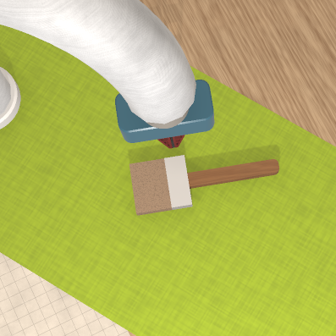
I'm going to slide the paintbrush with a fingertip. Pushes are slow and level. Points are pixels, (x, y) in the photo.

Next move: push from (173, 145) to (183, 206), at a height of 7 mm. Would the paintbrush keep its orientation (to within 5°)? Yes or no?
No
